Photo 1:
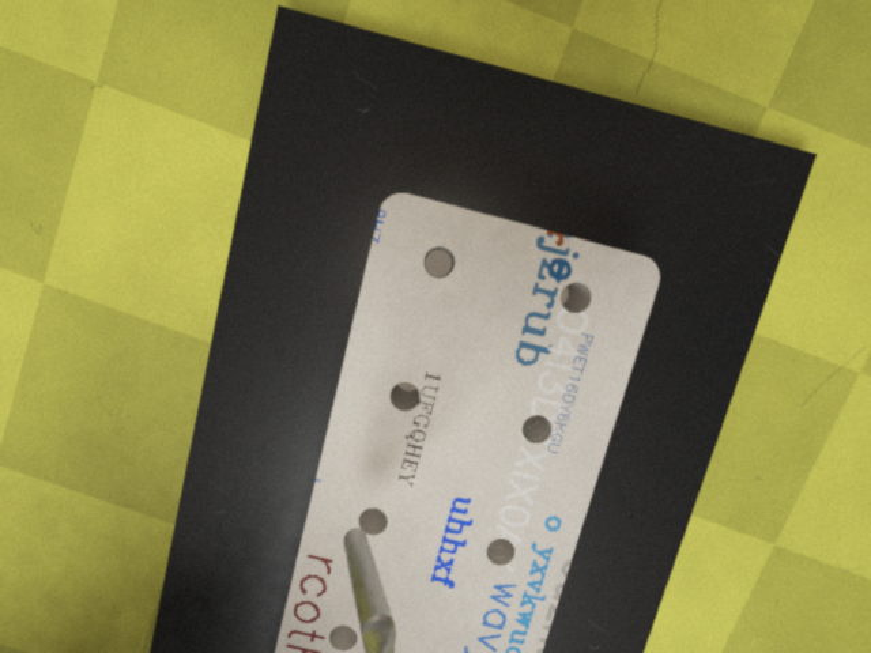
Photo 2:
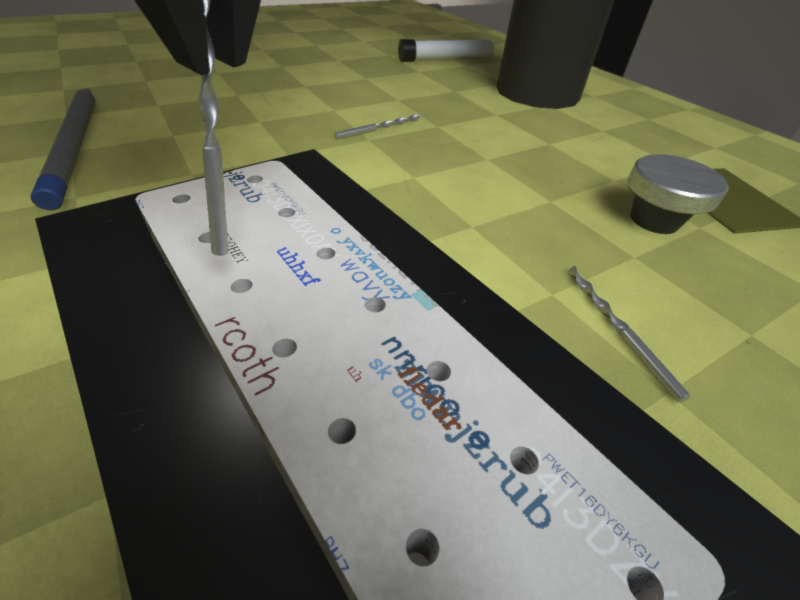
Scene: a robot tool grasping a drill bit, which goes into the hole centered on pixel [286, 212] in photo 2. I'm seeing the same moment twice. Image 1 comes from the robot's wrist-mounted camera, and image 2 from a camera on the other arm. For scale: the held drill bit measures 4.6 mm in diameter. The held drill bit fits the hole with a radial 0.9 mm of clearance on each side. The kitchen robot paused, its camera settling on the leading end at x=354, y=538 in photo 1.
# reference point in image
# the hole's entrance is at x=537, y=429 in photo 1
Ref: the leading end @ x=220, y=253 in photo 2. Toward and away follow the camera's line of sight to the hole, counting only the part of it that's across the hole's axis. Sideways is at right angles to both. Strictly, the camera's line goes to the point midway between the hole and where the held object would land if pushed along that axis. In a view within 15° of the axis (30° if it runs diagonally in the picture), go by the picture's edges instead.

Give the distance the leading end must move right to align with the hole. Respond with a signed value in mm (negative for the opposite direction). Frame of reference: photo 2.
23

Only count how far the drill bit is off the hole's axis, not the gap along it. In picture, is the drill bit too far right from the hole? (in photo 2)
No

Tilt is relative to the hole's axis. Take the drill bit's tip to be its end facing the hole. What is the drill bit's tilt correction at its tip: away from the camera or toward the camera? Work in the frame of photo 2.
The tip needs 15.5° away from the camera.

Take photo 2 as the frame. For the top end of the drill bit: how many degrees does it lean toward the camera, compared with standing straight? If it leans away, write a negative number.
-15.5°

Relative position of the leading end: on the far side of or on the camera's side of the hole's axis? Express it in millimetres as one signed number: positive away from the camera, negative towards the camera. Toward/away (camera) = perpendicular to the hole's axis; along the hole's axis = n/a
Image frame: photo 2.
-35

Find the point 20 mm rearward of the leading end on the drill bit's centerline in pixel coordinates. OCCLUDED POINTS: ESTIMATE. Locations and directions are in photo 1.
x=369, y=595

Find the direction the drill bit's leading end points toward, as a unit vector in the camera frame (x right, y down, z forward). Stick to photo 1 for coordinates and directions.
[-0.28, 0.02, 0.96]

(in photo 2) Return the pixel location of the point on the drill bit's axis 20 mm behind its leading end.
x=214, y=183

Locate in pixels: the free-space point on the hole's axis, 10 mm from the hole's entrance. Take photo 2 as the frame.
x=283, y=188

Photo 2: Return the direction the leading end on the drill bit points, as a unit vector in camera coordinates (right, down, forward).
[-0.12, 0.89, 0.45]

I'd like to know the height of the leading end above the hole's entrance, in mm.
12

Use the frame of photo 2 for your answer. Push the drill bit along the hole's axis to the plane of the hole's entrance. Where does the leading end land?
x=229, y=283

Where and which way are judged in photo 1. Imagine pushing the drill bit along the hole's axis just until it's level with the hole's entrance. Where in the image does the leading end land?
x=364, y=507

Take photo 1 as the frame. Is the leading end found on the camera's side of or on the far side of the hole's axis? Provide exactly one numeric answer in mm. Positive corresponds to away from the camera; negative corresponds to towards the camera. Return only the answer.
15

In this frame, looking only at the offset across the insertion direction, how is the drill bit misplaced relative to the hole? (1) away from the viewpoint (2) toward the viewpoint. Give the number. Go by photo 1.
1
